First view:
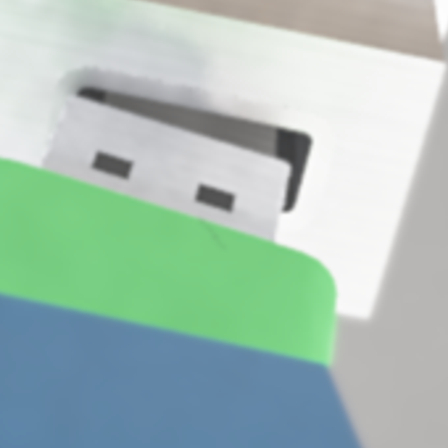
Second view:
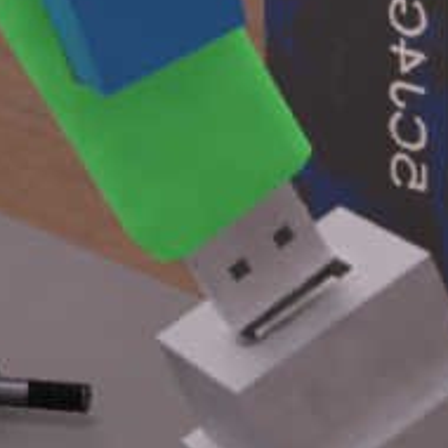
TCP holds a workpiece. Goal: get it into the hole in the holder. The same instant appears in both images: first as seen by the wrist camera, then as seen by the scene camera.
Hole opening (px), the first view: (187, 150)
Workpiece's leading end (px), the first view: (168, 162)
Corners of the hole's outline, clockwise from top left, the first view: (78, 83), (316, 133), (293, 215), (61, 167)
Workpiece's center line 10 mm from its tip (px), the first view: (138, 265)
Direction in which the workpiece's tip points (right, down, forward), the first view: [0.18, -0.43, 0.88]
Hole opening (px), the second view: (290, 295)
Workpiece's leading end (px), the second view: (276, 288)
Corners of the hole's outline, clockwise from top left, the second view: (225, 323), (326, 252), (354, 267), (252, 341)
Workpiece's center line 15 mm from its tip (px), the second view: (207, 172)
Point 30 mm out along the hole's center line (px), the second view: (169, 43)
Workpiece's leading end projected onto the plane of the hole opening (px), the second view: (283, 301)
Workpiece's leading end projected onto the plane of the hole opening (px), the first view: (170, 147)
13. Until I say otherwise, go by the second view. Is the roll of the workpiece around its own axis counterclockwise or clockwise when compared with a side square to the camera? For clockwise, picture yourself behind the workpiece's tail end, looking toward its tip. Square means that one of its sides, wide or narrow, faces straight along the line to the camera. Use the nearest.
Counterclockwise
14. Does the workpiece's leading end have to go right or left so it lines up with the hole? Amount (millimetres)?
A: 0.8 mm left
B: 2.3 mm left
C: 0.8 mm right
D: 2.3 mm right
C
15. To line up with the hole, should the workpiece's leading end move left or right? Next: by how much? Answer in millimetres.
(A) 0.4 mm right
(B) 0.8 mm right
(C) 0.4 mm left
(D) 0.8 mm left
B
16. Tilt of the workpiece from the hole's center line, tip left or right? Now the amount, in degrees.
5° right
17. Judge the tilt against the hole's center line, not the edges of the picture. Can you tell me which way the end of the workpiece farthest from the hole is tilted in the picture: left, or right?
Left
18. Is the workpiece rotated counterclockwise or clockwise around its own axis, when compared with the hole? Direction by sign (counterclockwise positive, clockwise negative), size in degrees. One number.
-4
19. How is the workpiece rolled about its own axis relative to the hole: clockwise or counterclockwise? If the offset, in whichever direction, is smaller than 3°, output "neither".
Clockwise
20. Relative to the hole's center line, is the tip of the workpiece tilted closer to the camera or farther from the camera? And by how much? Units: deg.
2° farther
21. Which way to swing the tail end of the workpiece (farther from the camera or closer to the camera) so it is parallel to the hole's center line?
Farther
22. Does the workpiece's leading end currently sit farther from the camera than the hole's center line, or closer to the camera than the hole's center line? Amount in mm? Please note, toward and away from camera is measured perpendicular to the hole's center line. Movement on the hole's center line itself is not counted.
0.3 mm closer
